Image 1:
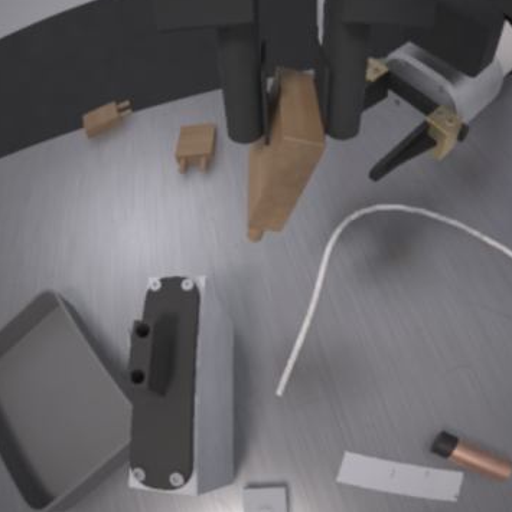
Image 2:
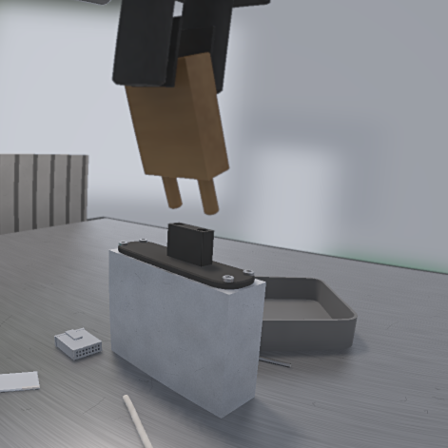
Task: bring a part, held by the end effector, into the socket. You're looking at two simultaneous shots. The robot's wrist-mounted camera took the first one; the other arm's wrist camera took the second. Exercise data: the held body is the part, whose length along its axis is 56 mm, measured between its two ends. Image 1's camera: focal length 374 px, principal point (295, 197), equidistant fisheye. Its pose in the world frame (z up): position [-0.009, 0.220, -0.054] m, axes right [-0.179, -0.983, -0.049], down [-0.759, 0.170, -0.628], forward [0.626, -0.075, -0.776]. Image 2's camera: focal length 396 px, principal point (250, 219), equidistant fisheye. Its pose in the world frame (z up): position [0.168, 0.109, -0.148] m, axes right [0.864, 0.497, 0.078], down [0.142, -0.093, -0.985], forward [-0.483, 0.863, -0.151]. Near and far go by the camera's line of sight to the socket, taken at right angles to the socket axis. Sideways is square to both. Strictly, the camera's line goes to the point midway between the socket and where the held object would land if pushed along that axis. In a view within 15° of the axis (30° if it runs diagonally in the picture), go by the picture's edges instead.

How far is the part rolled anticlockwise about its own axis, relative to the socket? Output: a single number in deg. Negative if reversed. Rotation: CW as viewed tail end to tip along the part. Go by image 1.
1
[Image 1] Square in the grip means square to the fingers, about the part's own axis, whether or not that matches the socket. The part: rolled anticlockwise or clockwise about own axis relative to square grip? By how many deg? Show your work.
Across its tip, its midline runs from (246, 214) to (260, 216)
Square in the fingers, that would run from (246, 214) to (260, 216)
So it's rolled about 0°
Answer: 0 deg
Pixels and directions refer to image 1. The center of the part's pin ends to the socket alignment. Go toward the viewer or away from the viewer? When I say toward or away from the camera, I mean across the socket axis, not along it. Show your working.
Image 1: tip at (253, 215), socket at (139, 353)
Image 2: tip at (193, 209), socket at (190, 226)
Let g be the gap along the axis, d the offset away from image 1's camera, and s the offset to the right in image 1
s ≈ 66.4 mm
In image 1 it looks -6.0 mm out along the axis: 0.49 g + 0.78 d - 0.39 s = -6.0
In image 2 it looks 6.6 mm out along the axis: 0.98 g - 0.03 d - 0.18 s = 6.6
Solving: g = 19.3 mm, d = 13.4 mm
Answer: Toward
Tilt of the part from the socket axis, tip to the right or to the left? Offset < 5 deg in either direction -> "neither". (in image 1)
Left
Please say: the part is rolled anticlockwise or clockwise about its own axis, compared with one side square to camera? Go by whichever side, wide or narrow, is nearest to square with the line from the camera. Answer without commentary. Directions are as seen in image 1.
Anticlockwise
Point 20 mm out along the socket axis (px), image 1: (116, 336)
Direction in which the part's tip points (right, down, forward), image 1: [-0.31, 0.61, 0.73]
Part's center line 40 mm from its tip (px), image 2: (170, 104)
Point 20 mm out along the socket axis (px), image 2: (192, 190)
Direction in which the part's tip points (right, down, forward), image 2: [0.15, 0.90, 0.42]
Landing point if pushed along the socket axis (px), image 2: (190, 258)
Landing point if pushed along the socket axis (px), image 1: (260, 241)
